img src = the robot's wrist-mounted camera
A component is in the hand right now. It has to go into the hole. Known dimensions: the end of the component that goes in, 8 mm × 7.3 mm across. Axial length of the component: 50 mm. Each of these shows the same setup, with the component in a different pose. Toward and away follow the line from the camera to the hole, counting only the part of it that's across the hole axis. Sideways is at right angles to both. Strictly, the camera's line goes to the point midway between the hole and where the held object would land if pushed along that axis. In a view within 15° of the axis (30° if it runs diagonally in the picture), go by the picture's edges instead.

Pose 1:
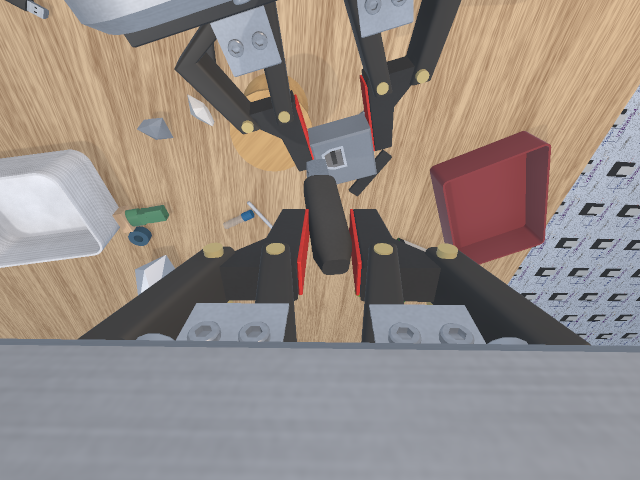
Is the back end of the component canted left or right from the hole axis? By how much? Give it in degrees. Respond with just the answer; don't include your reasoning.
2 degrees right
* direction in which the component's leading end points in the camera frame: [-0.13, -0.72, 0.68]

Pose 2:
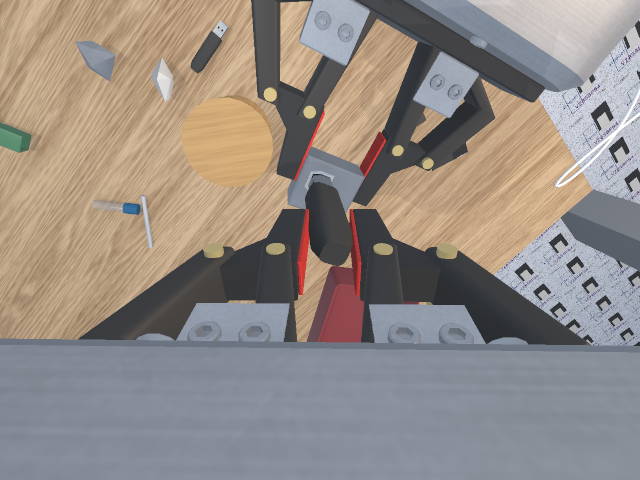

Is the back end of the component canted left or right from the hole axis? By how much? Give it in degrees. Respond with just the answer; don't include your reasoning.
0 degrees
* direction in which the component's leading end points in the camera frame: [-0.10, -0.52, 0.85]

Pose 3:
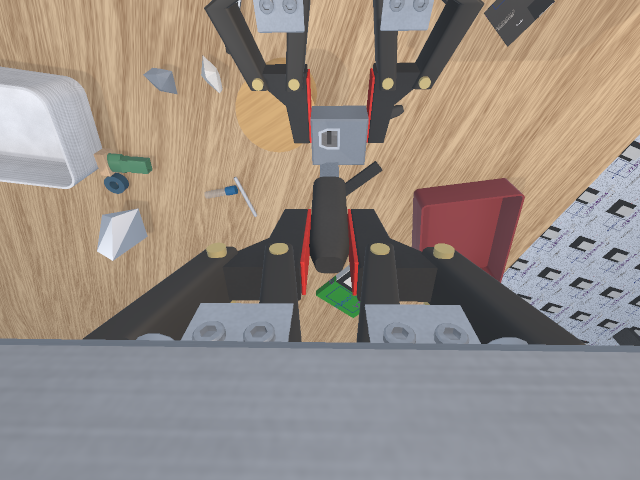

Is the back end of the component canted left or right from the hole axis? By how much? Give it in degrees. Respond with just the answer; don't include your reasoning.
0 degrees
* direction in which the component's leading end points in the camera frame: [0.02, -0.69, 0.72]

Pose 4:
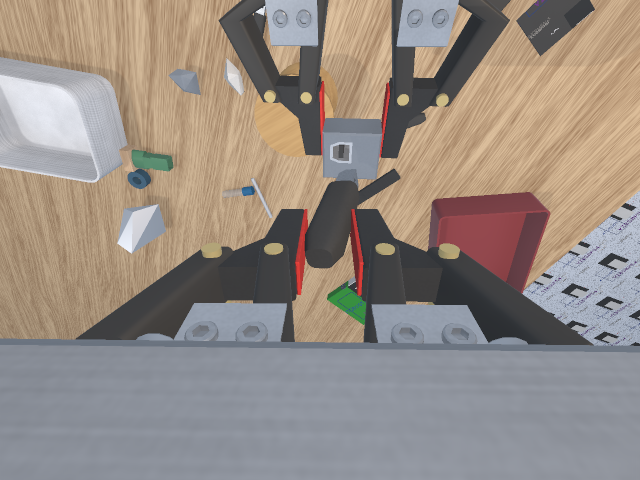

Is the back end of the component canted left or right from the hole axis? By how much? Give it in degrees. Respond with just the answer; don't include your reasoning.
8 degrees left
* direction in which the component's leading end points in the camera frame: [0.24, -0.59, 0.77]

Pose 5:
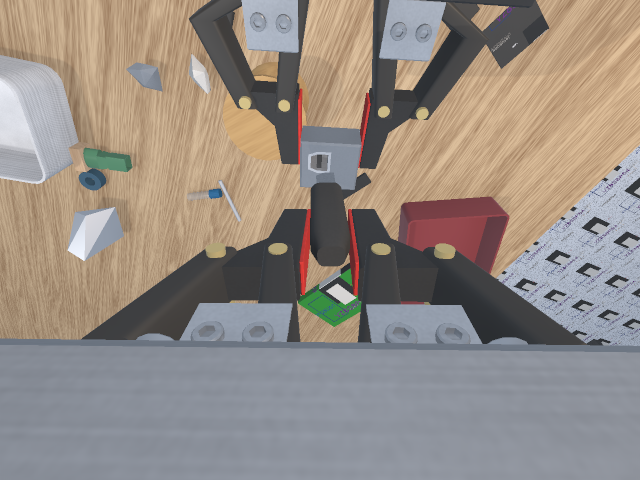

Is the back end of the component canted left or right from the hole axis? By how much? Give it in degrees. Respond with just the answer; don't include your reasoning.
2 degrees right
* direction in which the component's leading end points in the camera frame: [-0.03, -0.56, 0.83]

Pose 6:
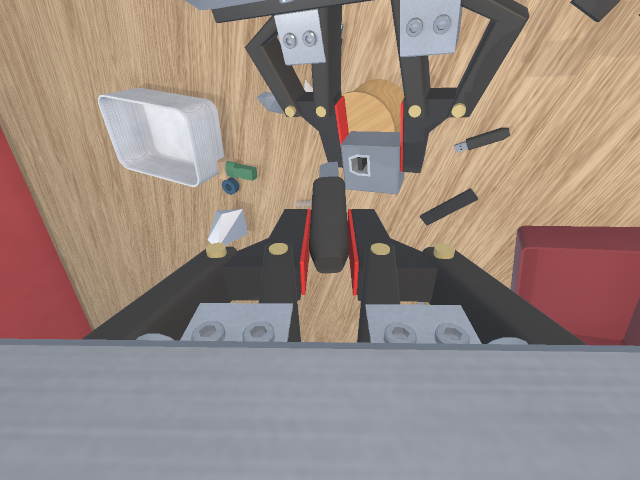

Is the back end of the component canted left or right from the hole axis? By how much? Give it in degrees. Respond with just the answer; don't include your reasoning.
19 degrees right
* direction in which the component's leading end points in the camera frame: [0.02, -0.69, 0.72]

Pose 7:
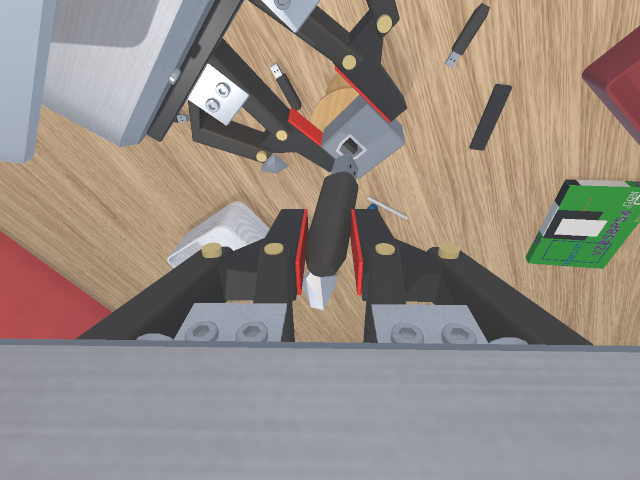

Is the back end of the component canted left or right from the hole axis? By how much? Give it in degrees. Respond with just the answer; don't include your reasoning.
6 degrees left
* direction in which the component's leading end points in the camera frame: [0.20, -0.77, 0.61]

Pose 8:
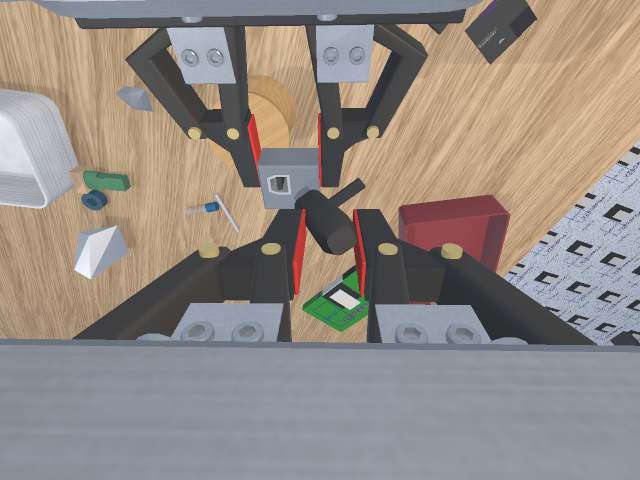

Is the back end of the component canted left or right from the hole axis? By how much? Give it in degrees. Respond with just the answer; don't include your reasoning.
12 degrees right
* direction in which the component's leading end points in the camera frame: [-0.26, -0.33, 0.91]
